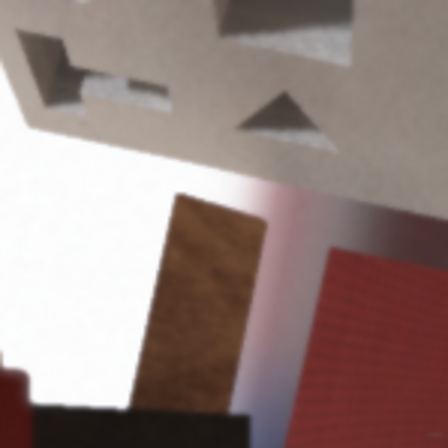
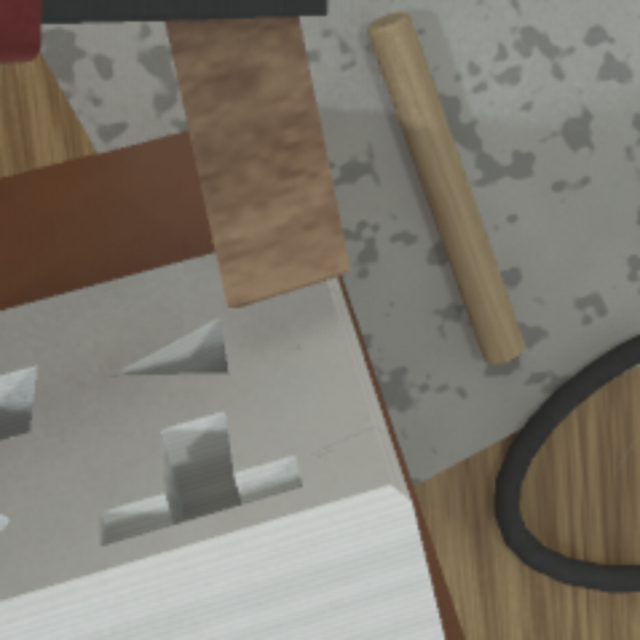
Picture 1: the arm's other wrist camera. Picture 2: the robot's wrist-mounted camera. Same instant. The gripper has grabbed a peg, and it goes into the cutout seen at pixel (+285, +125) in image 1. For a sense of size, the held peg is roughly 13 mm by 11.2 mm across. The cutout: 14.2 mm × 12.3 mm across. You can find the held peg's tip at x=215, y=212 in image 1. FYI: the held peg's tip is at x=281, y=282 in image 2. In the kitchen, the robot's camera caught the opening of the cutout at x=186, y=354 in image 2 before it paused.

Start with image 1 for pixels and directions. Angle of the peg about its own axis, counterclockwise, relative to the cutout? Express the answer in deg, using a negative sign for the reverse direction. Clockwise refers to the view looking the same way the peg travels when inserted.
+40

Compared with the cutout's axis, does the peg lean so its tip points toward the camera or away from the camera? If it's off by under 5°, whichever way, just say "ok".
ok

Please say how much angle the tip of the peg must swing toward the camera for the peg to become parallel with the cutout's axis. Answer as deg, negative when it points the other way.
-2

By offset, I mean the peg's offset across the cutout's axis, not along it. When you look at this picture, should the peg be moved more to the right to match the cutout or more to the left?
right

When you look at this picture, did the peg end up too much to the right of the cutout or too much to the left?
left

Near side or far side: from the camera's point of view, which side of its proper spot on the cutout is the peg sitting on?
Far side

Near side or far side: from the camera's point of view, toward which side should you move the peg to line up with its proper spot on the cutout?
Near side

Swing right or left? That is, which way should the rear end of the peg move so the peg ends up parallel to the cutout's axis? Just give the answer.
Left

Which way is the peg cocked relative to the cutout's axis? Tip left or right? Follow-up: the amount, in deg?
Left, 3°
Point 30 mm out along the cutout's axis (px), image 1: x=230, y=342
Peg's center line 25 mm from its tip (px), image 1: x=177, y=388
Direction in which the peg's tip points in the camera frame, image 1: [0.17, -0.96, 0.21]
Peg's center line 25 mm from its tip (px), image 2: x=232, y=51
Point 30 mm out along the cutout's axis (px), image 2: x=116, y=95
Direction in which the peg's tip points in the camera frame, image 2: [0.17, 0.96, 0.21]
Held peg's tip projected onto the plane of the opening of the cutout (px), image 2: x=300, y=356
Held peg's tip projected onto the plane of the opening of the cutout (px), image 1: x=230, y=156

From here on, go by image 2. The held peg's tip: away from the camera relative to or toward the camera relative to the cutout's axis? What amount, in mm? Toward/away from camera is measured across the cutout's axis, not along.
Toward, 8.4 mm
